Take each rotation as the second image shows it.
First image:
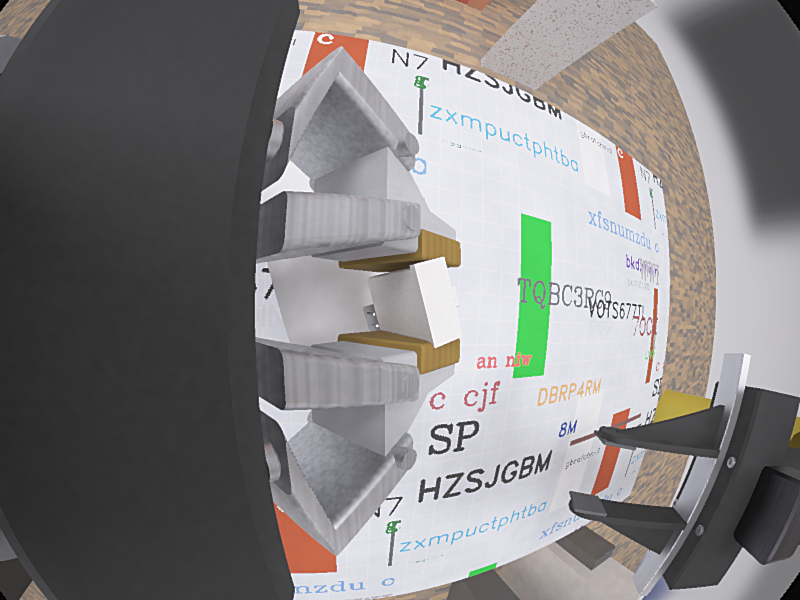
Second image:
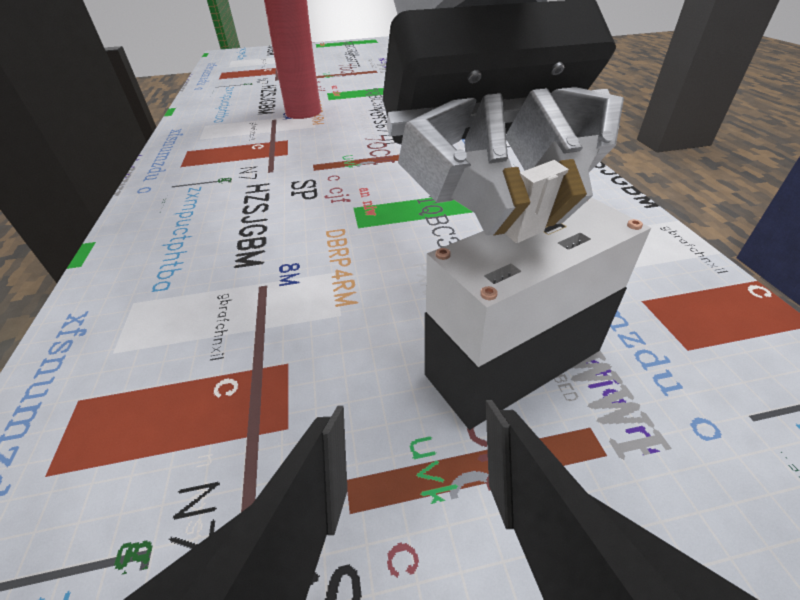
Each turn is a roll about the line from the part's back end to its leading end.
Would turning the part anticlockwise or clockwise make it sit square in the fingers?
Clockwise

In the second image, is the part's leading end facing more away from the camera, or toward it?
Away

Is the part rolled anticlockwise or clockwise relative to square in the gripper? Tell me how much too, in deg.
16.6 degrees anticlockwise

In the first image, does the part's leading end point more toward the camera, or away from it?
Away
